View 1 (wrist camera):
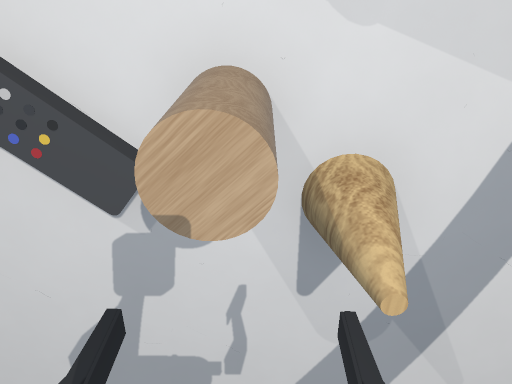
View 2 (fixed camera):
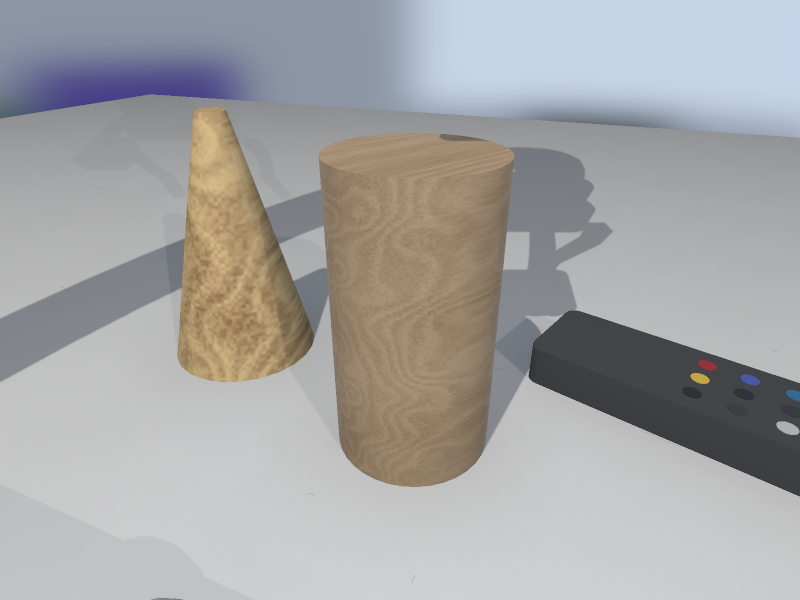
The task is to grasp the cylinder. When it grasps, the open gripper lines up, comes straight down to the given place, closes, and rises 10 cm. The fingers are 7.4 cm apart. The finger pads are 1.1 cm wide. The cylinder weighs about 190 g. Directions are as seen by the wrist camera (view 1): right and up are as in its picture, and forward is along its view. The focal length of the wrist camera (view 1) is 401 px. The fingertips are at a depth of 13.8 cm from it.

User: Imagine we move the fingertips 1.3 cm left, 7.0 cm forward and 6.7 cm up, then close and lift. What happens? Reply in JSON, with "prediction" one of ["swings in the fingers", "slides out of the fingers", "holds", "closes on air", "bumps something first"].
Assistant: {"prediction": "holds"}

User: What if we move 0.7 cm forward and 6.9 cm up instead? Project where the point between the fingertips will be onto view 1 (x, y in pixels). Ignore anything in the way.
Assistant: [232, 126]
